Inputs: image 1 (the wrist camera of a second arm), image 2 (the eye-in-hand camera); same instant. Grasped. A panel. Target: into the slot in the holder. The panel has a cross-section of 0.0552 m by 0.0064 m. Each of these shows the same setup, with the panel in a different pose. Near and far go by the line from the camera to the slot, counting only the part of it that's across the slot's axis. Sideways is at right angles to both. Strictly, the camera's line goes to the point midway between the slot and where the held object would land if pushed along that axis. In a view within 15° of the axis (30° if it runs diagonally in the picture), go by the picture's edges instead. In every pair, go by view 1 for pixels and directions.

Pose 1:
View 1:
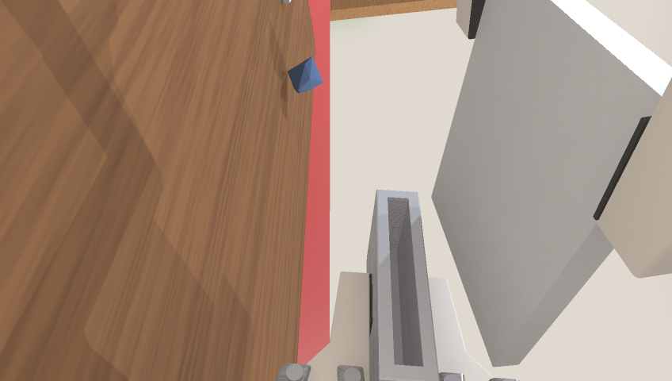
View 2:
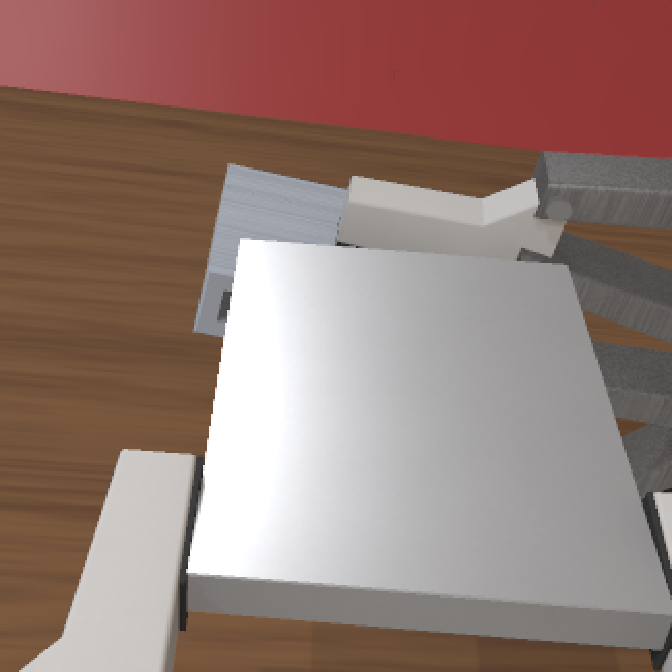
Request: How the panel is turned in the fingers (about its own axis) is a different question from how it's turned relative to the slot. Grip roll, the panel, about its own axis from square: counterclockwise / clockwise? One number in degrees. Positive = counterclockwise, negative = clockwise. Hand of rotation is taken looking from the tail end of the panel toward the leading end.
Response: 0

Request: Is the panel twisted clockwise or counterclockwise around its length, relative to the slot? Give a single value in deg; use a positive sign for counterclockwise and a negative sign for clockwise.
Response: 9

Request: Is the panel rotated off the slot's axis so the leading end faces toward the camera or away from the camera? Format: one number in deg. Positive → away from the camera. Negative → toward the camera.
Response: 0

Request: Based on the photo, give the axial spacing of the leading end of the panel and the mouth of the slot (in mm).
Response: 2.6

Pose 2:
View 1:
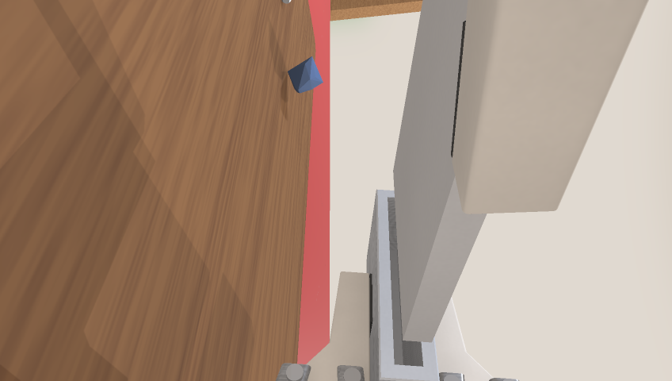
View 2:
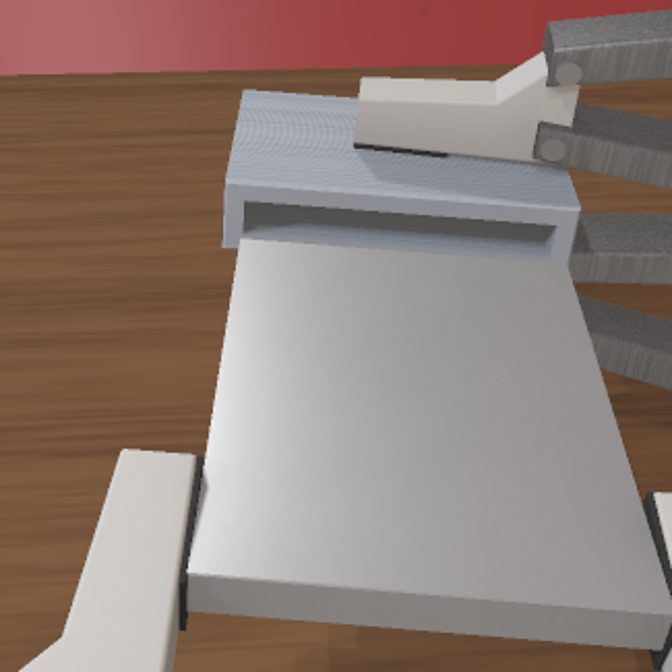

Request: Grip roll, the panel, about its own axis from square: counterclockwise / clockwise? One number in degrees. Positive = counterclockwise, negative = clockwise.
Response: 0

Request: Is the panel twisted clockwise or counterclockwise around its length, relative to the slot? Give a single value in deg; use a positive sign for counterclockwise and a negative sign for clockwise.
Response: 0

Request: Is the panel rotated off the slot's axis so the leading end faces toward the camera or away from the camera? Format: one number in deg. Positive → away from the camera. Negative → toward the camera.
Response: 0

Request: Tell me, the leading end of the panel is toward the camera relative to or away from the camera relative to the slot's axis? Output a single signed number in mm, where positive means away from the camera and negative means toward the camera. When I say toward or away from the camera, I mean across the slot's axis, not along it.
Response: 0.0

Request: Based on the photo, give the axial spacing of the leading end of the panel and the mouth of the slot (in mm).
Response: 11.9

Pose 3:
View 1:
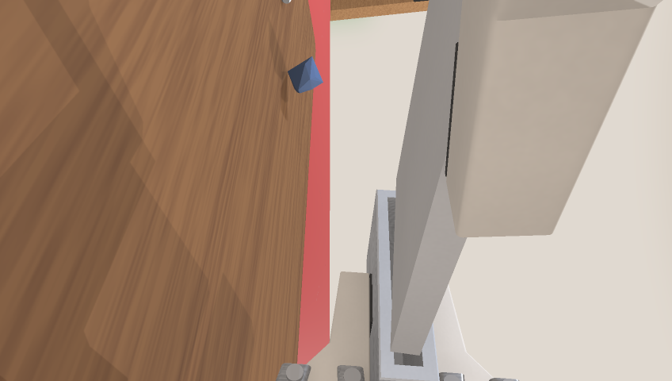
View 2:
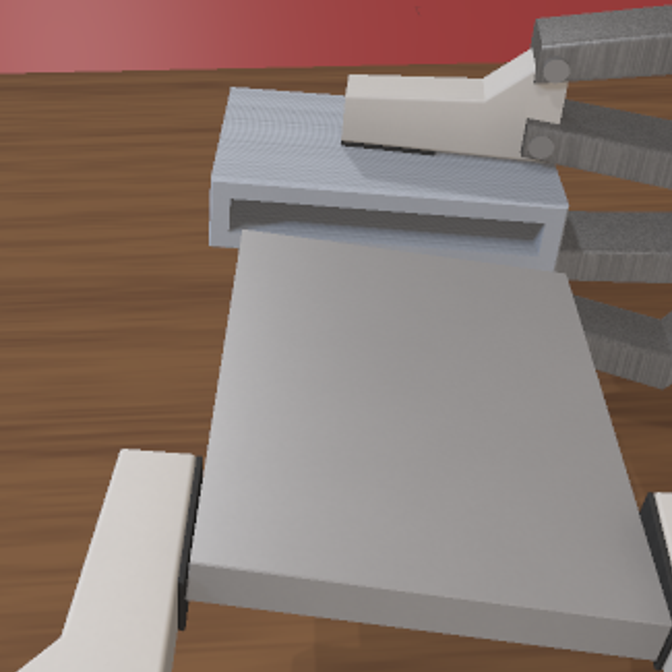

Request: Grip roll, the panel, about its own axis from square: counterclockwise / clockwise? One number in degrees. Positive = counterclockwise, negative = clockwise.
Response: -4

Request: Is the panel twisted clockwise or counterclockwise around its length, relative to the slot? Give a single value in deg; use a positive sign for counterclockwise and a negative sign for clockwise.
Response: -4

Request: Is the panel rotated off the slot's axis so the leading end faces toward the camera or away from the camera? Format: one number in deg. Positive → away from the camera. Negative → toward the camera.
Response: 0

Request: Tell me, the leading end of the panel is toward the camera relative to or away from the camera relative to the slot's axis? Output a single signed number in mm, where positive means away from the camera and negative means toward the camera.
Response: -2.6

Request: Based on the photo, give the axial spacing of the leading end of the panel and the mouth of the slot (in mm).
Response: 10.9

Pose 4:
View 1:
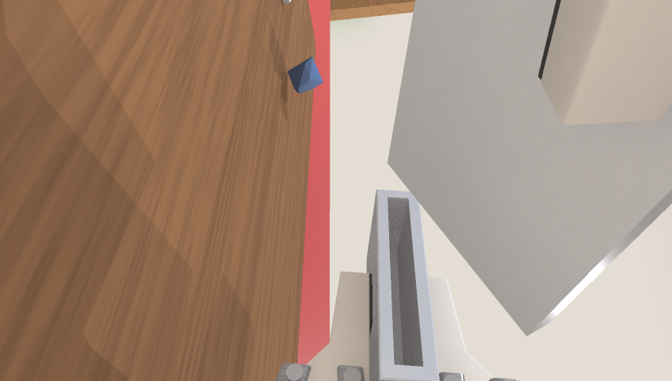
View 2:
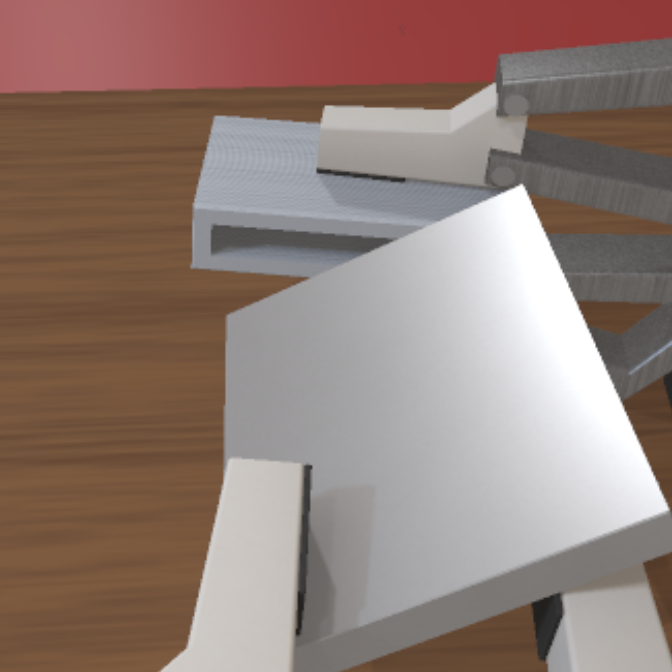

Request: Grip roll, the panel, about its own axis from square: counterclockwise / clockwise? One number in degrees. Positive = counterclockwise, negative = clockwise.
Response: 31

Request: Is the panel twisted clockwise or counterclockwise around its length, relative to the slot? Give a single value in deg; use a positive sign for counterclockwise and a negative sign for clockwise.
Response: 31

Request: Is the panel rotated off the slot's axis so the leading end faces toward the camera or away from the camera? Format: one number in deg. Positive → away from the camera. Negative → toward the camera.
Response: 5

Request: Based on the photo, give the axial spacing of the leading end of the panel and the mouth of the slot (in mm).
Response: 20.1

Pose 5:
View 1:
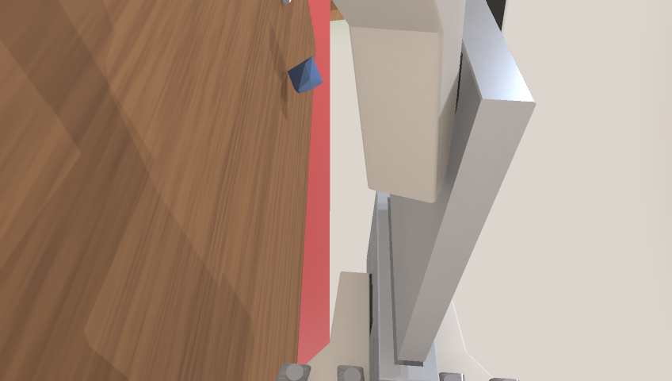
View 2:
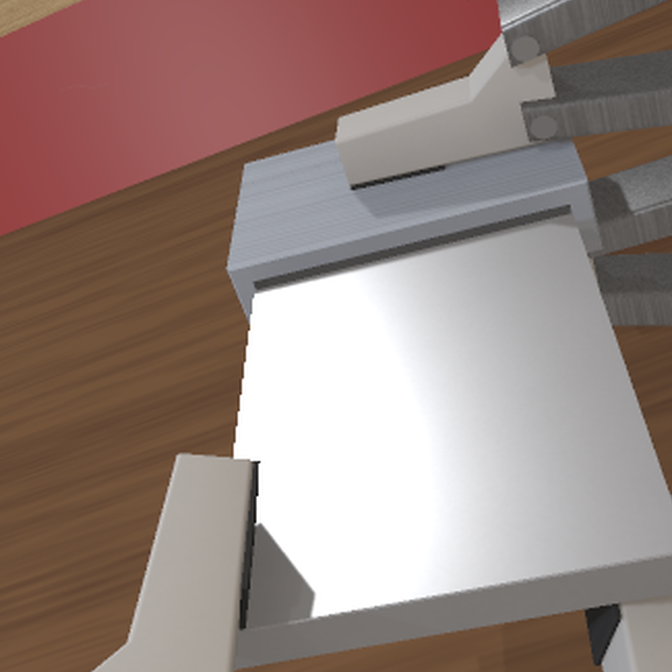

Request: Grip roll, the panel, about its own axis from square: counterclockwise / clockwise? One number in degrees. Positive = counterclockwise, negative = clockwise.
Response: 22

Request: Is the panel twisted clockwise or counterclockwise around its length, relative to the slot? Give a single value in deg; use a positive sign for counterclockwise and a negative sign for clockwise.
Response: 0

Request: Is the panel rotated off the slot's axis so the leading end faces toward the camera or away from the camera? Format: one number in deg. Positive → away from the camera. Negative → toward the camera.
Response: 0

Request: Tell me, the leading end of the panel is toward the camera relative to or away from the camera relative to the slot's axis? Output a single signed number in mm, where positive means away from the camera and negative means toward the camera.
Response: -0.2

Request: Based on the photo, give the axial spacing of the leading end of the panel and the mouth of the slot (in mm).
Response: 2.5

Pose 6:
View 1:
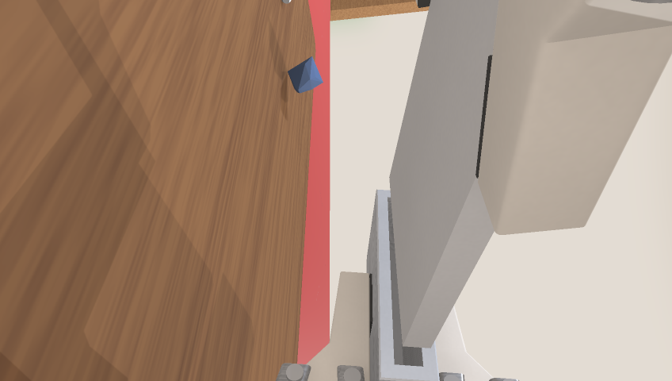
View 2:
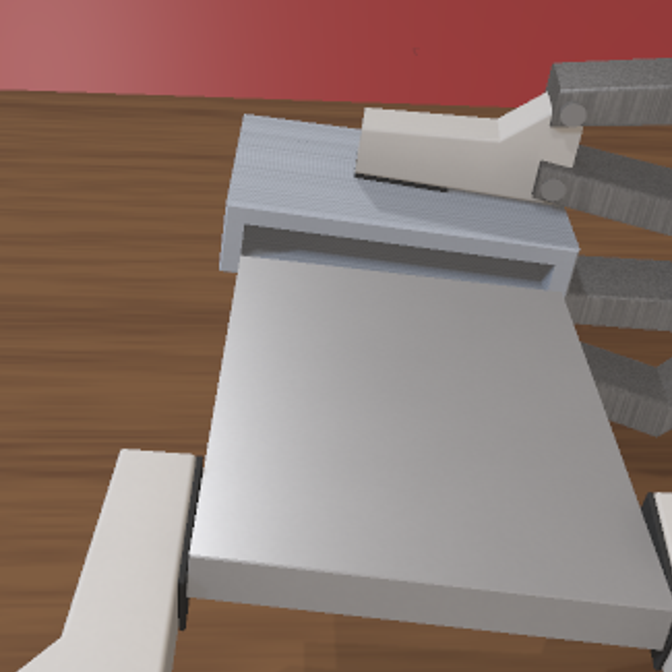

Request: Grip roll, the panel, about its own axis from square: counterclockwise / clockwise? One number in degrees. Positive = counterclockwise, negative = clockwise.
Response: -2

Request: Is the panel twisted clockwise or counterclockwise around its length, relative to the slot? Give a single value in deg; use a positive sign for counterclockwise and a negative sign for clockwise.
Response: 1

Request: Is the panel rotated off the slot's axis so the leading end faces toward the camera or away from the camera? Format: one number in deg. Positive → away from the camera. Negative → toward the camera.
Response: -1

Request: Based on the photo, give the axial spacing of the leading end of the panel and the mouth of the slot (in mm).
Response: 8.9
